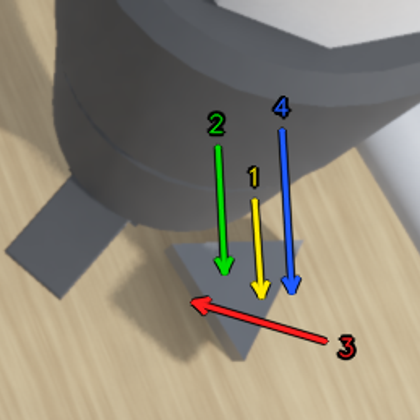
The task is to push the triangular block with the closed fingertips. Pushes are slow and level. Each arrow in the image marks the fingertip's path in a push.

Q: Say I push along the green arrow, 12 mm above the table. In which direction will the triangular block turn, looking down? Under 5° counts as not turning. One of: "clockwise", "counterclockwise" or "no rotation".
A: counterclockwise
